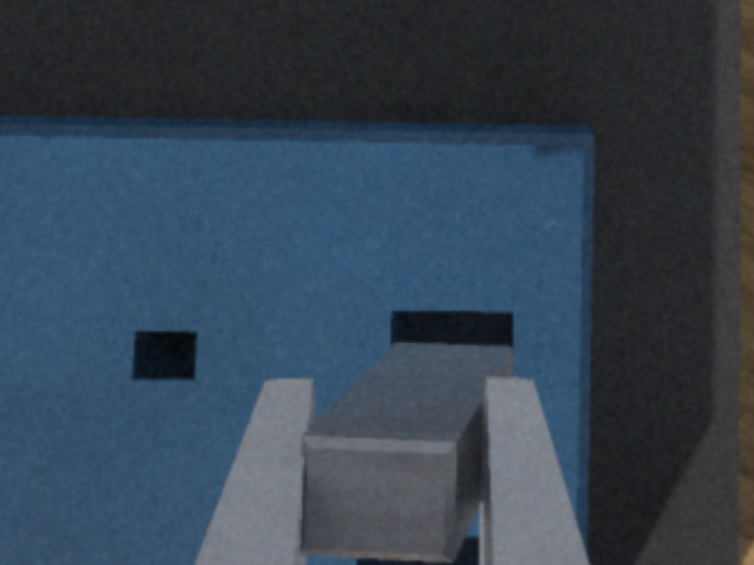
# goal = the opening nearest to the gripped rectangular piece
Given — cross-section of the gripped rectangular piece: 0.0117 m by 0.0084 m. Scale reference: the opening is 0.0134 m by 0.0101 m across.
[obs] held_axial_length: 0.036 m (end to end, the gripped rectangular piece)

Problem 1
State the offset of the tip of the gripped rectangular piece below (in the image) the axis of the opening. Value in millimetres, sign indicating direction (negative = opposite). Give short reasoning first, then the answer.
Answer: Tip at (454, 387), opening at (451, 359)
Gap along the axis ≈ 16.3 mm
Pushed straight in, it lands at (459, 354)
Its miss has a component of 4.6 px toward the top of the picture
Scale that way ≈ 9.58 px/mm
Offset = 4.6 / 9.58 = 0.5 mm
Answer: -0.5
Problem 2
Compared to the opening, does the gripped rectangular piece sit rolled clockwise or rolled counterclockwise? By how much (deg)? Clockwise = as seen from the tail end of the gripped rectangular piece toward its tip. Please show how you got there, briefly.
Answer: Across its tip, its midline runs from (402, 385) to (507, 389)
Matched to the opening, that would run from (402, 385) to (507, 389)
So it's rolled about 0°
Answer: 0°
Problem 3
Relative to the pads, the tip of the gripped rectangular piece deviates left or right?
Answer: Right
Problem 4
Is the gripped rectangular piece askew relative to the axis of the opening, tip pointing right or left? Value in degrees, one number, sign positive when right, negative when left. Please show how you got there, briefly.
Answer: Tip at (454, 387)
30 mm back along its center line: (392, 475)
If it were straight, that would be at (440, 473)
The difference has a component of 48.1 px left
At about 12.87 px/mm, that's 48.1 / 12.87 = 3.7 mm
Its tail end leans asin(3.7 / 30) = 7° that way, so its tip points right
Answer: +7
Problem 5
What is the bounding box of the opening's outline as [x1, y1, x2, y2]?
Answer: [387, 310, 514, 408]
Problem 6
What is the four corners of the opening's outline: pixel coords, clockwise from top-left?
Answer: (391, 310), (514, 311), (511, 408), (387, 406)
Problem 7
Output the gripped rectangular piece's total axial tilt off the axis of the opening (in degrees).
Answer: 7°
